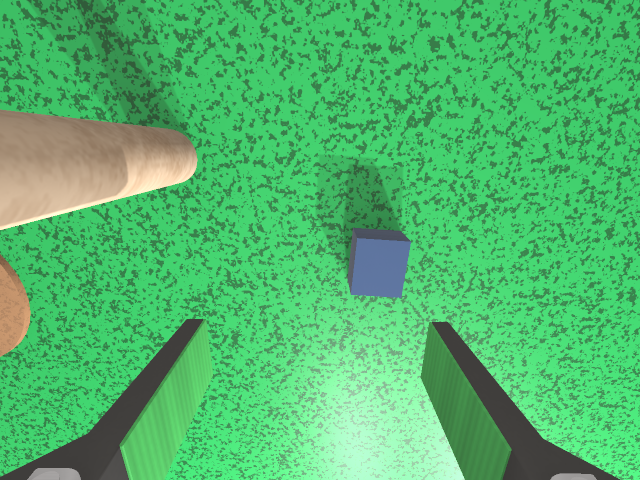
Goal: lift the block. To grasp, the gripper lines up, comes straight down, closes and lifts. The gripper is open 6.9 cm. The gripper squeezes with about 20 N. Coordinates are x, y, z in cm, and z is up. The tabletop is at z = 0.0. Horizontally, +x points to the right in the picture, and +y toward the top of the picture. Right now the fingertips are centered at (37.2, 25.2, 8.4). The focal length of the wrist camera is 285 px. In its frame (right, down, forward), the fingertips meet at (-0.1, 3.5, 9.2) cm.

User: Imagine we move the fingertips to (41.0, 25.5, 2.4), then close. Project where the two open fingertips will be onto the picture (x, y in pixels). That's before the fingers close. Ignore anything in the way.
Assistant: (325, 264) and (458, 266)

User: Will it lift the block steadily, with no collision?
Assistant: No

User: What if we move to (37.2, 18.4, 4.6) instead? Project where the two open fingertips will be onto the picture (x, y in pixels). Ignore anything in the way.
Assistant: (252, 405) and (384, 407)

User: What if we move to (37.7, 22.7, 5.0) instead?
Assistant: (255, 343) and (404, 345)
